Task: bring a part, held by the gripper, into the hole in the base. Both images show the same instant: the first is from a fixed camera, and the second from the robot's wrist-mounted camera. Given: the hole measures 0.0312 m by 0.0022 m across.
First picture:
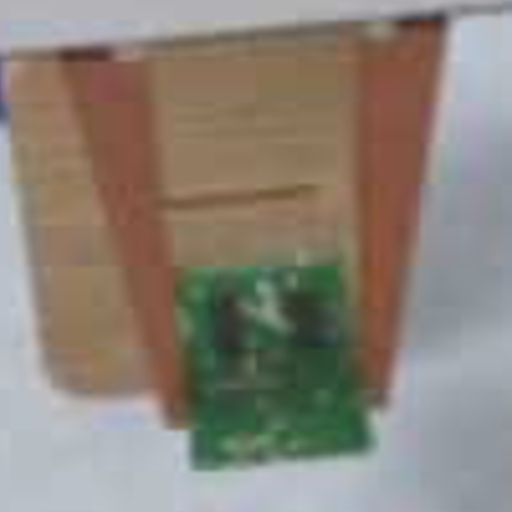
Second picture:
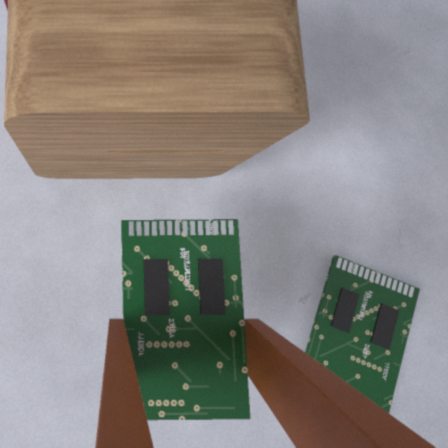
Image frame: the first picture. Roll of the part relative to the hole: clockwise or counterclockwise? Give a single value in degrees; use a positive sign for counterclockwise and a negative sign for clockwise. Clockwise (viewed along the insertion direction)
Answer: 0

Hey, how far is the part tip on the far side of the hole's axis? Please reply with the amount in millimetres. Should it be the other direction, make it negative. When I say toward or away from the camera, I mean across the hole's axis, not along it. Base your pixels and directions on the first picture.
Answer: -1.0

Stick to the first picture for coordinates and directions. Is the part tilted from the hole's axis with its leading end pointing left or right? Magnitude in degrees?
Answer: 0°

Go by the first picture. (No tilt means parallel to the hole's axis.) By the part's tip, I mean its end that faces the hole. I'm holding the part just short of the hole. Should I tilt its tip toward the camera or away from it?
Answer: Away from the camera.

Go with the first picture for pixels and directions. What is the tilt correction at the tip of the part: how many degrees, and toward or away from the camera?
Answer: 3° away from the camera

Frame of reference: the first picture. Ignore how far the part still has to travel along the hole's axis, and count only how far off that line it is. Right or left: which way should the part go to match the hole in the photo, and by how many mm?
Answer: Left, 2.6 mm

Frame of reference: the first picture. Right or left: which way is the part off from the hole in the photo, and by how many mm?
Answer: Right, 2.6 mm
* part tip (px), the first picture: (256,259)
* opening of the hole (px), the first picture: (234,200)
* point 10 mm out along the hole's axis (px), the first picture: (238,234)
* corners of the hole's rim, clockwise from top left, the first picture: (150,203), (317,187), (317,196), (151,212)
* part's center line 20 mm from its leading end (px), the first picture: (266,338)
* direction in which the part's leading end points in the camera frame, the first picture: [-0.10, -0.65, 0.75]
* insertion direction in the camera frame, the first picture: [-0.09, -0.62, 0.78]
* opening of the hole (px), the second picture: (166,151)
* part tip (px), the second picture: (179,219)
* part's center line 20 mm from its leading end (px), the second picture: (182,298)
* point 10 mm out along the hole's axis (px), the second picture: (167,188)
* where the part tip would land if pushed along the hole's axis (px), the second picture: (175,150)
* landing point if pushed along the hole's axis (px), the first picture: (247,194)

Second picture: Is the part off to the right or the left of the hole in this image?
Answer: The right

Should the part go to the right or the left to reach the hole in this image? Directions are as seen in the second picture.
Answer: The left
